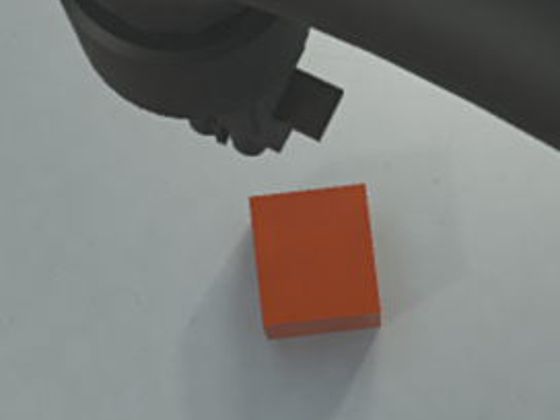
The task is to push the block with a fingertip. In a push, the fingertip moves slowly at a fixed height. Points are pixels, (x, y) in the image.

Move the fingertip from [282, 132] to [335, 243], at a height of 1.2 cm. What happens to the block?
It slides, and turns clockwise by about 35° (seen from above).
